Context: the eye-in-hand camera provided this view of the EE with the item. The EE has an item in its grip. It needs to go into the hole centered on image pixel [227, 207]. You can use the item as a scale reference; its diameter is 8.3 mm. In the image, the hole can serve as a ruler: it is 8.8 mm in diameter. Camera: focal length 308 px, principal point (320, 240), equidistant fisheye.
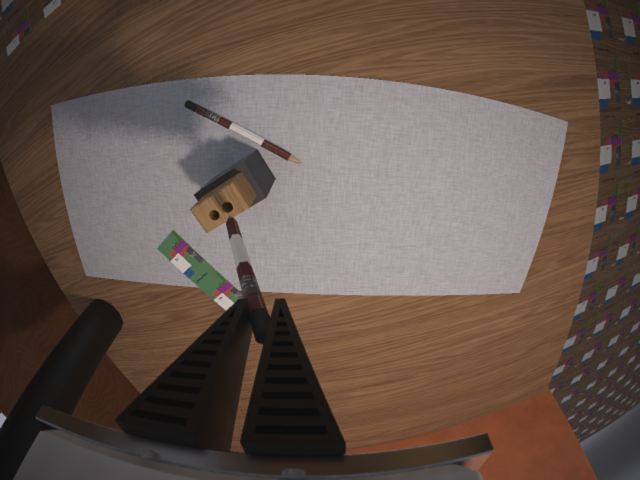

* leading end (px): (229, 215)
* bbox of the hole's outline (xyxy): [222, 201, 233, 212]
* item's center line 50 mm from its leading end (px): (236, 241)
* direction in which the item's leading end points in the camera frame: [-0.35, -0.40, 0.85]
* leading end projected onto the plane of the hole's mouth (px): (230, 213)
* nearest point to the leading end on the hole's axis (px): (226, 208)
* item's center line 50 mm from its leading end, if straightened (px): (209, 245)
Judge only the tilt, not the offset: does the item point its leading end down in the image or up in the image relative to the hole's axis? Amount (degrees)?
down, 1.2°
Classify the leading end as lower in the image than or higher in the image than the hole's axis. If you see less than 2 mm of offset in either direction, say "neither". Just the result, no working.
lower
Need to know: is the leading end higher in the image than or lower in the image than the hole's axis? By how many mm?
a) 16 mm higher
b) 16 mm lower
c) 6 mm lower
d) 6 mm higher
c
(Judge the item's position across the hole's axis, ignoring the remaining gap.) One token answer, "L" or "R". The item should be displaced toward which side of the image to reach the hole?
L
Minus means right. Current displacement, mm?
-2 mm
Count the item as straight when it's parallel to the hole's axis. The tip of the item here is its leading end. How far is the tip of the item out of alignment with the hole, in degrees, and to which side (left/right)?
20.2 degrees, left
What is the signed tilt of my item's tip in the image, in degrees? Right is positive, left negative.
-20.2°
